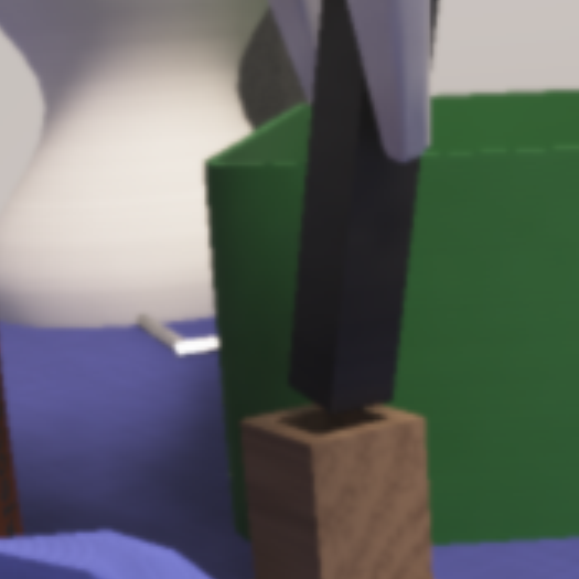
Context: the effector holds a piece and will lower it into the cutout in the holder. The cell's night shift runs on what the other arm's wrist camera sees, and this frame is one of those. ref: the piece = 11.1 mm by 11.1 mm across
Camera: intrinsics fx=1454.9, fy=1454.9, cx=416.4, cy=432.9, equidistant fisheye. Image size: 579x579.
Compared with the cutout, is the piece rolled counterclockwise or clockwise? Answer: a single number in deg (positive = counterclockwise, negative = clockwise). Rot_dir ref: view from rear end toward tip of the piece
1
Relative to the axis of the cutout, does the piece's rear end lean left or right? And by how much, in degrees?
right, 9 deg
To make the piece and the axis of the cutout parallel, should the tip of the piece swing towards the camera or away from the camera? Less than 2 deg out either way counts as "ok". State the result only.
towards
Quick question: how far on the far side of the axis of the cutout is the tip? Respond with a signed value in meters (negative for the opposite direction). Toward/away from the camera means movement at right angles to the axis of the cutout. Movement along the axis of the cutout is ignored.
0.0008
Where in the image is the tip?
x=339, y=395
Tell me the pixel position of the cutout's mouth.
x=330, y=418
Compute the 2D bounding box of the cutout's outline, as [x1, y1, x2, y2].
[272, 403, 390, 435]
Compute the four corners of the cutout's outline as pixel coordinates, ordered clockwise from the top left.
x=272, y=419, x=342, y=403, x=390, y=418, x=318, y=435
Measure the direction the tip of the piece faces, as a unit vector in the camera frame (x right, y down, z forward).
[-0.11, 0.90, 0.43]
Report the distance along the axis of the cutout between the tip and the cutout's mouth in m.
0.0032 m
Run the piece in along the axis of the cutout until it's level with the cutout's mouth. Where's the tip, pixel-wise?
x=341, y=416
